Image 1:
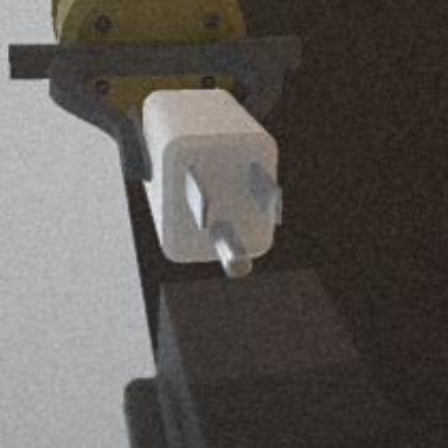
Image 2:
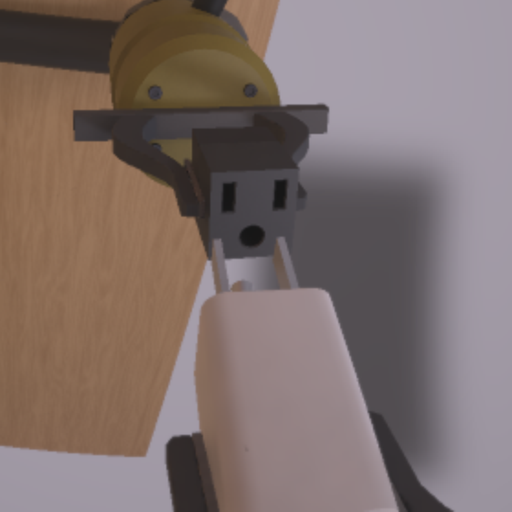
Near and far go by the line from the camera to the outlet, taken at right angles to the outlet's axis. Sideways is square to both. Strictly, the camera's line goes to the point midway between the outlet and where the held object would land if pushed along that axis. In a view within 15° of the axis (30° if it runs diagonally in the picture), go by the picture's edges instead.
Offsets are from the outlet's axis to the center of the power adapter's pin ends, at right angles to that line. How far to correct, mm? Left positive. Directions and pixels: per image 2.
-7 mm
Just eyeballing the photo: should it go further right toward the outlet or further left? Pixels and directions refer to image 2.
It should go further right.
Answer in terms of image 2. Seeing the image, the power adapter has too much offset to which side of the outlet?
The left
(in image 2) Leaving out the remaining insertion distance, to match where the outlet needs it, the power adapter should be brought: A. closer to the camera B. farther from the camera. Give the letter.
B
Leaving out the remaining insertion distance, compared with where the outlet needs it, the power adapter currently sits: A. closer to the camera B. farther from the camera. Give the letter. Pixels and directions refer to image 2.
A
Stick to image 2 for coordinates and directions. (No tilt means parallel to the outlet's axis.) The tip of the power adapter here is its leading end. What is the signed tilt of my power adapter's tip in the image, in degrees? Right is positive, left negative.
8.1°
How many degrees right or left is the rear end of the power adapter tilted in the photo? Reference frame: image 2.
8.1° left.
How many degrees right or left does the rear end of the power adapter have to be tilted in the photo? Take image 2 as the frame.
8.1° right.
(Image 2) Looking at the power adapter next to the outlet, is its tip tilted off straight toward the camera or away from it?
Its tip is tilted off toward the camera.
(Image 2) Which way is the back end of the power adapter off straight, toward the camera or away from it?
Away from the camera, by 10.2°.
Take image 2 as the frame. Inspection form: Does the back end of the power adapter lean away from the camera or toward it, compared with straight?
The back end leans 10.2° away from the camera.
